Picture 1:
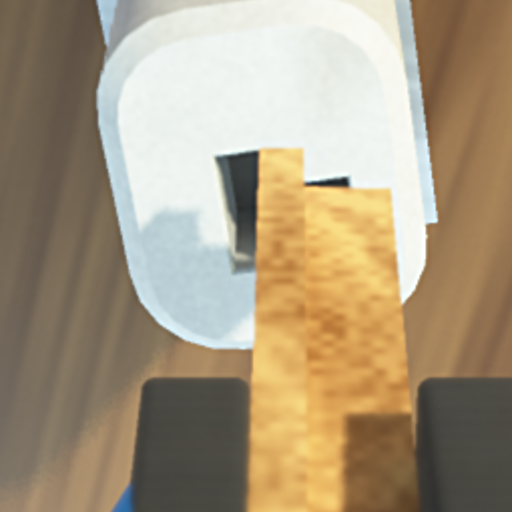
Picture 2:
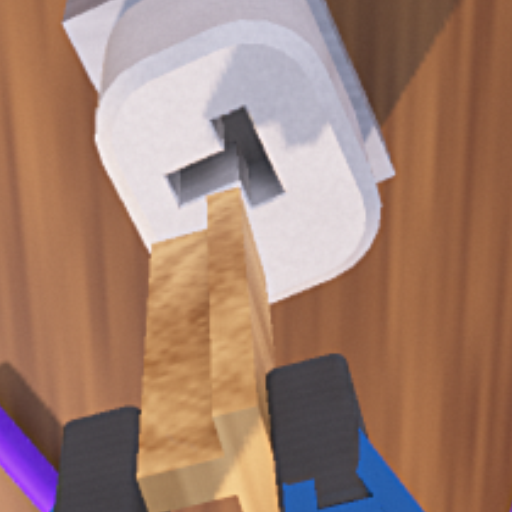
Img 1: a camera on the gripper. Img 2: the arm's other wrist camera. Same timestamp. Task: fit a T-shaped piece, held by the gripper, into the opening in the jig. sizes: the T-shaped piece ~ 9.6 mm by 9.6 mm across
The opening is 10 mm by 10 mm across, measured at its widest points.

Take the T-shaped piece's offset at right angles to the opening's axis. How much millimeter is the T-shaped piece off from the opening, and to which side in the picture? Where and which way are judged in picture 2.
2 mm to the left

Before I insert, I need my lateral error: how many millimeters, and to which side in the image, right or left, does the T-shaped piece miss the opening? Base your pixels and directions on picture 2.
2 mm, left

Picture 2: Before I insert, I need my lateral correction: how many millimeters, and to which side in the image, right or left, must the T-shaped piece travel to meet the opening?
2 mm, right

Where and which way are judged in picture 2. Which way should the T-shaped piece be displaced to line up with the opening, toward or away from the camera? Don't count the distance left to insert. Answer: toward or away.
toward

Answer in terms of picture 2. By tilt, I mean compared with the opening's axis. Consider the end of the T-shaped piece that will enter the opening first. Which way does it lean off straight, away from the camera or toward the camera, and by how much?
Away from the camera, 3°

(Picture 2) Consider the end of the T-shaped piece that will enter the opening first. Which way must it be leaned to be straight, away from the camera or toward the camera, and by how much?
Toward the camera, 3°

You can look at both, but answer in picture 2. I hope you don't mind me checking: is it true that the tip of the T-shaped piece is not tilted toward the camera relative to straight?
Yes

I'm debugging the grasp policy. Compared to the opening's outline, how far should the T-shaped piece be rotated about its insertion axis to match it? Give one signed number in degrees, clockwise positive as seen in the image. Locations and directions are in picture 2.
-9°

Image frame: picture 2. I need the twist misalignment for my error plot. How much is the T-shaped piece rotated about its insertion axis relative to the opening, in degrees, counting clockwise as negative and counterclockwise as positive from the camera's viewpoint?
-9°

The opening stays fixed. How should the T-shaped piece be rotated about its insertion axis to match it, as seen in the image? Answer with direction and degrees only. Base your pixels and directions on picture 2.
counterclockwise 9 degrees
